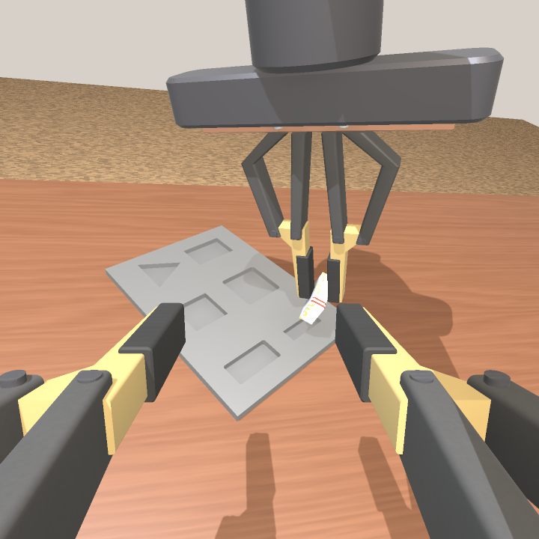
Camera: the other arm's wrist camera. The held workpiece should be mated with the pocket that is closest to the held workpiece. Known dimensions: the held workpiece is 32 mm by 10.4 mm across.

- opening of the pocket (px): (302, 325)
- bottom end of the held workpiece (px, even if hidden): (310, 306)
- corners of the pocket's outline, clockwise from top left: (282, 331), (310, 312), (321, 320), (293, 340)
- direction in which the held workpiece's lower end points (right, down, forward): [-0.32, 0.60, 0.74]
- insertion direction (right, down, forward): [-0.11, 0.78, 0.62]
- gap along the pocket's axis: 19 mm
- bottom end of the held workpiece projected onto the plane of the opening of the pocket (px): (306, 323)
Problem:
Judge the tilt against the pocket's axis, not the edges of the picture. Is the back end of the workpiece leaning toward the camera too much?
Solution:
Yes
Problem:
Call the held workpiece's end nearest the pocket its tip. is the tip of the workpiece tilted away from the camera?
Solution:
yes
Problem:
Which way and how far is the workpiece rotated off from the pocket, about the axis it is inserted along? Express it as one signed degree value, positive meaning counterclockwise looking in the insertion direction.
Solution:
+27°
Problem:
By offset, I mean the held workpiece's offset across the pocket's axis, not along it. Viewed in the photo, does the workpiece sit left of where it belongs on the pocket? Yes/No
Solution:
No
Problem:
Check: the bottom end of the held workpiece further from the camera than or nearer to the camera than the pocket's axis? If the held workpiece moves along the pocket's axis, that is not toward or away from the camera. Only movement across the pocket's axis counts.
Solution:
further
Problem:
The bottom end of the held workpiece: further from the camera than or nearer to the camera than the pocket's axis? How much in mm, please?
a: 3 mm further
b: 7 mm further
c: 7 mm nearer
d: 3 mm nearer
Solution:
a
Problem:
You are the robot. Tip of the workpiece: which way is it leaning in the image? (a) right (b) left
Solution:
b
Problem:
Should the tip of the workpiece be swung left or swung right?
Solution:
It should be swung right.
